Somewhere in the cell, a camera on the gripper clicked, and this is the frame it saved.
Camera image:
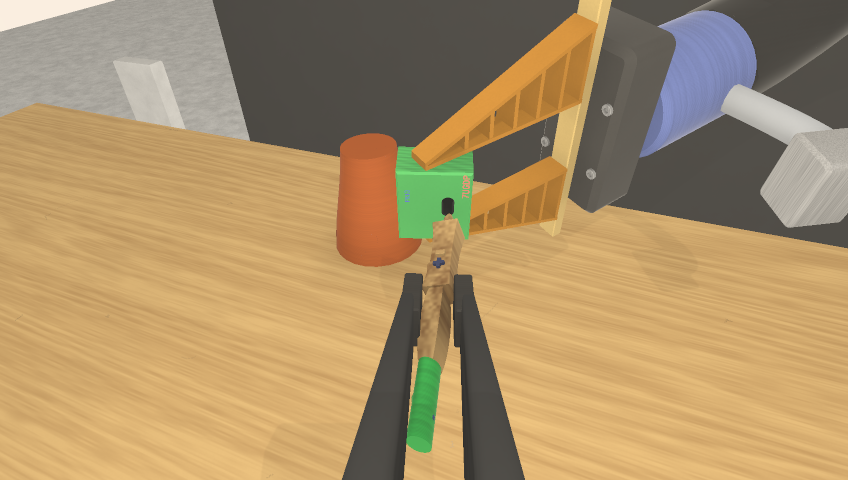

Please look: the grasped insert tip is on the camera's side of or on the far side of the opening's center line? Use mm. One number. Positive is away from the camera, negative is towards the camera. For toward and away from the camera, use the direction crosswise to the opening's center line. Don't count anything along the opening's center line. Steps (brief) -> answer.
Tip at (450, 218), opening at (447, 206)
Gap along the axis ≈ 5.1 mm
Pushed straight in, it lands at (450, 209)
Its miss has a component of 2.3 px away from the camera
Scale that way ≈ 1.92 px/mm
Offset = 2.3 / 1.92 = 1.2 mm
Answer: +1.2
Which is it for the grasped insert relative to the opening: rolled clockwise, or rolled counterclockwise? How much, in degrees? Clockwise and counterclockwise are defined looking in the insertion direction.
Counterclockwise, 18 deg
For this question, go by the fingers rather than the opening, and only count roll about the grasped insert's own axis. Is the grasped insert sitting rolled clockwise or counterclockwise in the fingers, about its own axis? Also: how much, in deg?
Counterclockwise, 18 deg
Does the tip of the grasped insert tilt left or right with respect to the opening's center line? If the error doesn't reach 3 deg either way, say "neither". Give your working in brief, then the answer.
Tip at (450, 218)
50 mm back along its center line: (434, 329)
If it were straight, that would be at (450, 330)
The difference has a component of 15.6 px left
At about 3.23 px/mm, that's 15.6 / 3.23 = 4.8 mm
Its back end leans asin(4.8 / 50) = 6° that way, so its tip points right
Answer: Right
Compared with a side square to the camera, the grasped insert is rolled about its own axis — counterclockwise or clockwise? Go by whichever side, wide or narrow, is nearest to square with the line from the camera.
Counterclockwise
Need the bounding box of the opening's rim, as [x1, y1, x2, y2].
[442, 198, 453, 215]
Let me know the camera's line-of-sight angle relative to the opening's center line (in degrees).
42 deg
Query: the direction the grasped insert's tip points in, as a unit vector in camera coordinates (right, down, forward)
[0.13, -0.71, 0.69]
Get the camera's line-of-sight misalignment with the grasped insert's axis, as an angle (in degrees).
44 deg
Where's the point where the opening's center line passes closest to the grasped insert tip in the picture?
(447, 216)
